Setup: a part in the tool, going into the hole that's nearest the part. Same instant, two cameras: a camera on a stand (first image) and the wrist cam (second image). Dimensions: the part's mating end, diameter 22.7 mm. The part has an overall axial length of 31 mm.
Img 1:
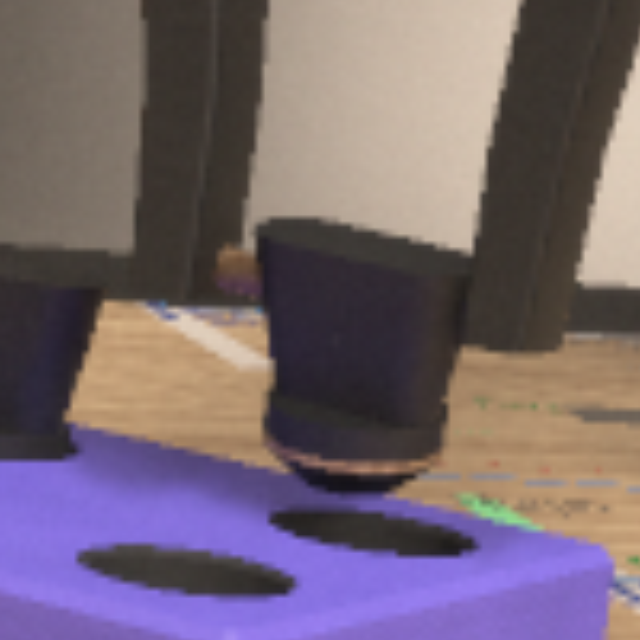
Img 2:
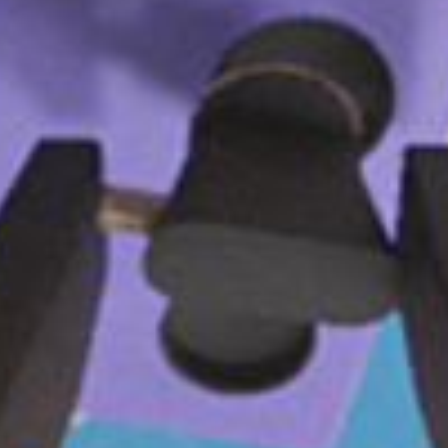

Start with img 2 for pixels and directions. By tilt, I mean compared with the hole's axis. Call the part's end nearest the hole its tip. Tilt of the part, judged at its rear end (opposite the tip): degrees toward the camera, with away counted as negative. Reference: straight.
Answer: -8°
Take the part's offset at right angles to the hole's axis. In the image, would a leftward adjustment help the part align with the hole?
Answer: No
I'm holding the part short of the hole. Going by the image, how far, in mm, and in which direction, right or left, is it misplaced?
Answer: 4.1 mm, left
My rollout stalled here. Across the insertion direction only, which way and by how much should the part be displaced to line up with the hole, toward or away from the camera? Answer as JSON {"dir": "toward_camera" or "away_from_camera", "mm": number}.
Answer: {"dir": "away_from_camera", "mm": 1.4}
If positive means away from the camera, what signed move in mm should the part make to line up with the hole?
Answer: +1.4 mm
